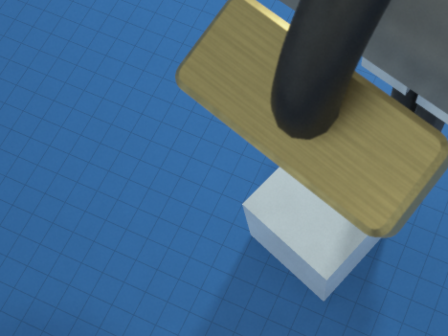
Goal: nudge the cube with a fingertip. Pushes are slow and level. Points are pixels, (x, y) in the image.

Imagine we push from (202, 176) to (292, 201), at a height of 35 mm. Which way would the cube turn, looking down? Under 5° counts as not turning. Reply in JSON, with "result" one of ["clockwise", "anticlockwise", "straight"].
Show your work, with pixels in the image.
In the image, it goes mostly right.
The center of mass is at (321, 217). Projected to the push's height, it's at (321, 210).
The push's line passes through the center of mass.
Pushing right, through the center of mass, slides it with almost no turn.
Answer: {"result": "straight"}
